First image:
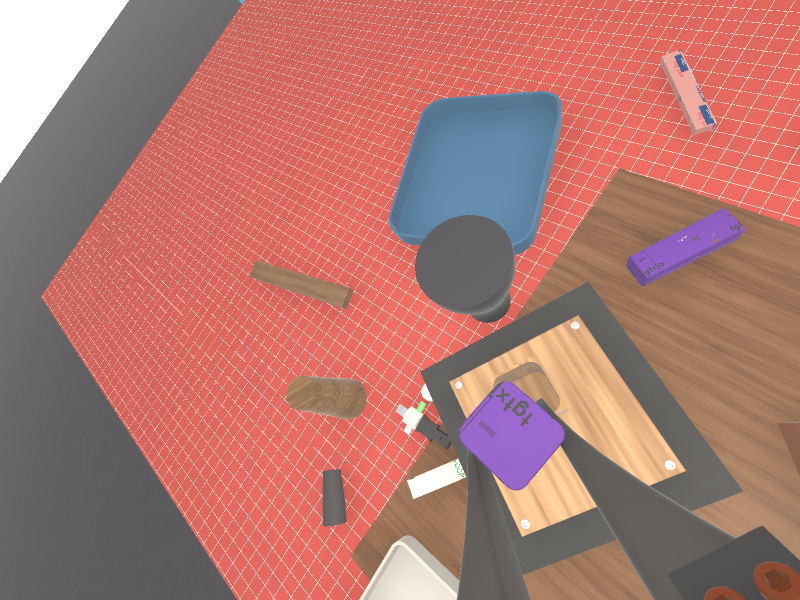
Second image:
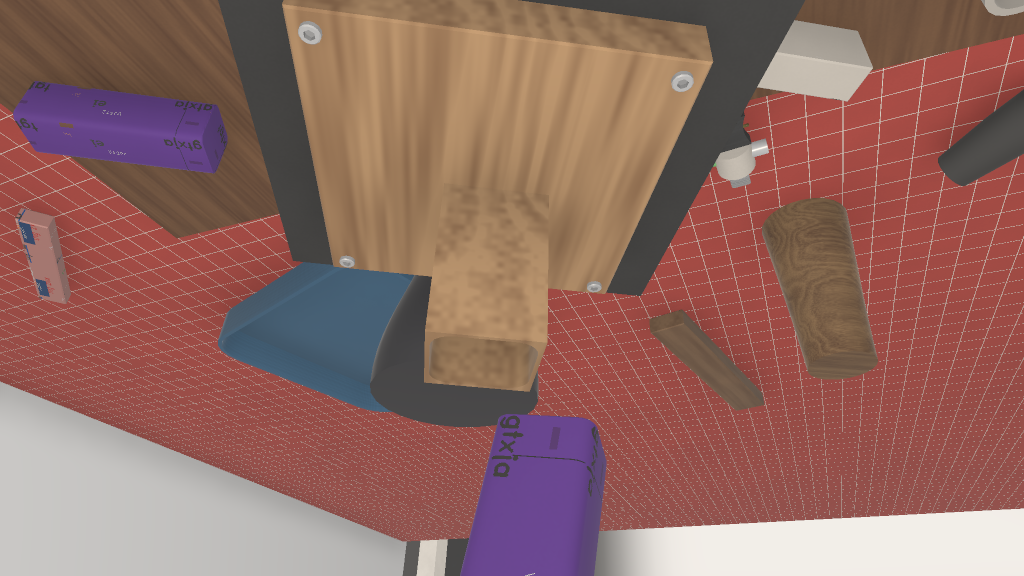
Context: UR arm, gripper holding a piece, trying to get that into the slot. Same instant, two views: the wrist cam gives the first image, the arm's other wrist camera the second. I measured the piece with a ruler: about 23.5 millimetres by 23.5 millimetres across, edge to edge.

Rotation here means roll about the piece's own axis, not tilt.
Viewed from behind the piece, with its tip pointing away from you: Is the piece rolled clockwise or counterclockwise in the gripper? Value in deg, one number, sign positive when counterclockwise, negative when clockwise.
14
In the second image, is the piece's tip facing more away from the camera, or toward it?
away
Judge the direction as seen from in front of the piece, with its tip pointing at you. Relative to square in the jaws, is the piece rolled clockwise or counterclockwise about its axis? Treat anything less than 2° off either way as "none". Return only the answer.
clockwise
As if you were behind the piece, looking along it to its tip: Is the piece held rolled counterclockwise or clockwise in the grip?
counterclockwise
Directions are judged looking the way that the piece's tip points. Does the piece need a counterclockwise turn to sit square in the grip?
no
